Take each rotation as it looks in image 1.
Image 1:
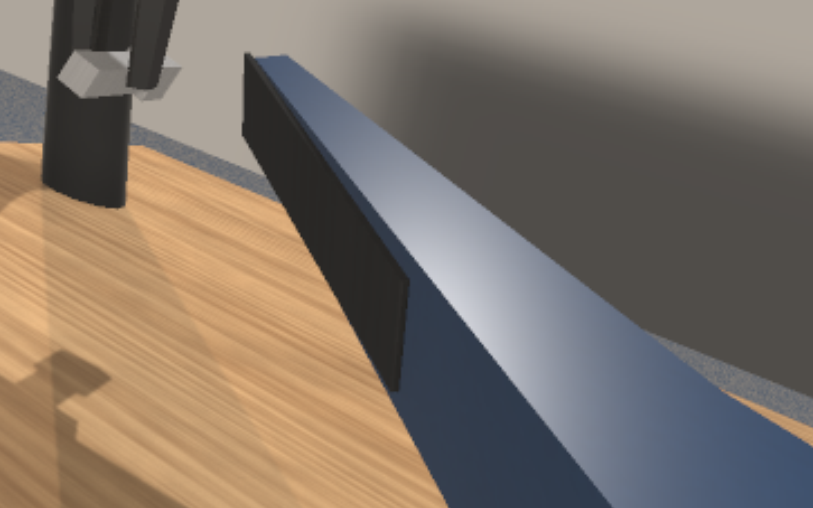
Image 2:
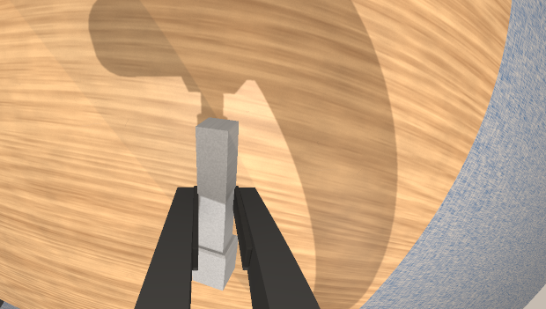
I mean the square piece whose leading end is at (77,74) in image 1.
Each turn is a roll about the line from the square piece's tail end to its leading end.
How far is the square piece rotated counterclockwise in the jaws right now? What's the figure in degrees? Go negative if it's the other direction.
-25.4

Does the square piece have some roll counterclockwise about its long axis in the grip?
No
